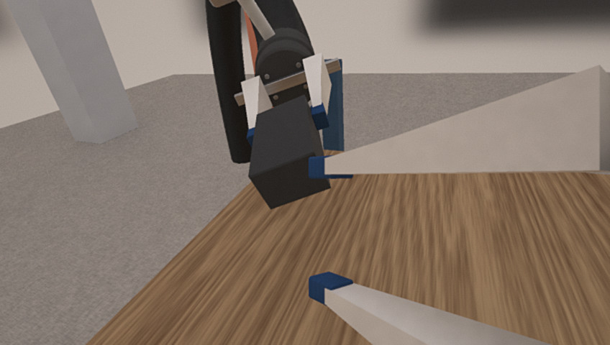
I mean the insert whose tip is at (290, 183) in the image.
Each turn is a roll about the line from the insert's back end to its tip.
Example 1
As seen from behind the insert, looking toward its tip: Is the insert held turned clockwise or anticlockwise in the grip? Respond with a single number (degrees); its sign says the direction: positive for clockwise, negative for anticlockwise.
3

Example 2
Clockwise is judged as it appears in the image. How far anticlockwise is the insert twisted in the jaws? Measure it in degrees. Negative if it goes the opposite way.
3

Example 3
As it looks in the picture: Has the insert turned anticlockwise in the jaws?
yes
